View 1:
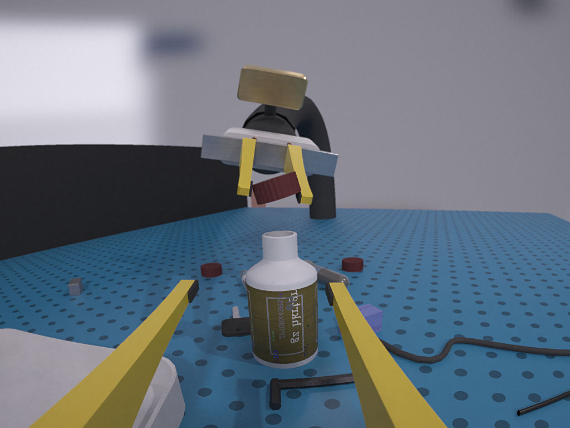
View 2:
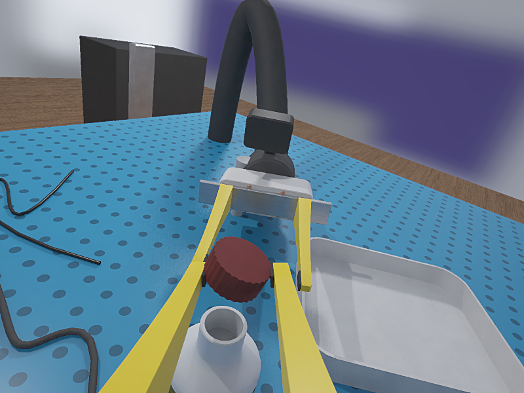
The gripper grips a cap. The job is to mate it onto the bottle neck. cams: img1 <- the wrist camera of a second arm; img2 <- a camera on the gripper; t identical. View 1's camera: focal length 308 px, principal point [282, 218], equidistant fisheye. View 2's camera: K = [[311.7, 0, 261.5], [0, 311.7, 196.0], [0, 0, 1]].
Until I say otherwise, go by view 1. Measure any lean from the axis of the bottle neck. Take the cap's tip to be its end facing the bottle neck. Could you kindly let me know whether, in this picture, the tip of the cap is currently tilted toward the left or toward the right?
The tip is tilted toward the right.
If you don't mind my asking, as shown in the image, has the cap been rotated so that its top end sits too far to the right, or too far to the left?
Its top end sits 15° too far to the left.
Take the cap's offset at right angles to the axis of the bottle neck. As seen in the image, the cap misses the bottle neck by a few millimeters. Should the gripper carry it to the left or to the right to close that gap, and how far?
To the left, 1.1 mm
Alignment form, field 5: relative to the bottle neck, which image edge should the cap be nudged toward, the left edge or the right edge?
Left edge
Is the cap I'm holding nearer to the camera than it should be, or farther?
It's nearer than it should be.
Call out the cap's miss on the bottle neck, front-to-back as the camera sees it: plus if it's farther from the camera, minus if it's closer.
-5.9 mm
